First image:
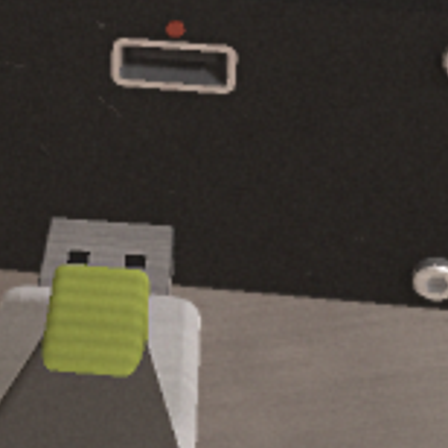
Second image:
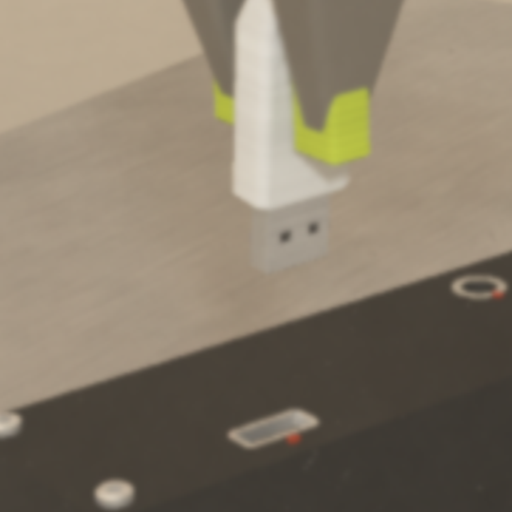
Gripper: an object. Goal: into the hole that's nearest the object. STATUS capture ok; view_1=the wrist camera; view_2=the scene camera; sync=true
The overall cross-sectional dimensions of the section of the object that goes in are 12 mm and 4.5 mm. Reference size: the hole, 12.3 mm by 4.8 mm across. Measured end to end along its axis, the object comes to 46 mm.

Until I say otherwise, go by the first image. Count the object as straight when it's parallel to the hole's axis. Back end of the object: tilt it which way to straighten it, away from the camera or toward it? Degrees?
Away from the camera, 6°
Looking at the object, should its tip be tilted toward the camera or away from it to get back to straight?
toward
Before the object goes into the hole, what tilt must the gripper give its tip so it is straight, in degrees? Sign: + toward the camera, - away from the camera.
+6°
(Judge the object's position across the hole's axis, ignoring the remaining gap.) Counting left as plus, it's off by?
4.3 mm
